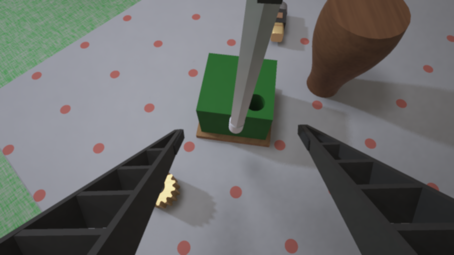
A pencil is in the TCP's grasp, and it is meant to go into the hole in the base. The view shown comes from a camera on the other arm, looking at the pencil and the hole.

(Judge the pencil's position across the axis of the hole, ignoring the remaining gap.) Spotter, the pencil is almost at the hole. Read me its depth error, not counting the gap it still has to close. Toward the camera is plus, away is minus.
+27.0 mm
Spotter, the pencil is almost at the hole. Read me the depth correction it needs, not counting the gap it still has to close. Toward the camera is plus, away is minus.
-27.0 mm
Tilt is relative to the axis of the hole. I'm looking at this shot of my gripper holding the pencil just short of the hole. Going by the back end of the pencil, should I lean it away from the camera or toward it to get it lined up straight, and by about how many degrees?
Away from the camera, 7°
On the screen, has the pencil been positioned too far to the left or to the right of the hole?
It has been positioned too far to the left.
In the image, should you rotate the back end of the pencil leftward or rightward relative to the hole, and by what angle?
Leftward, 3°
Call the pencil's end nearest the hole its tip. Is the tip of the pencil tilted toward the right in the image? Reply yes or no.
no
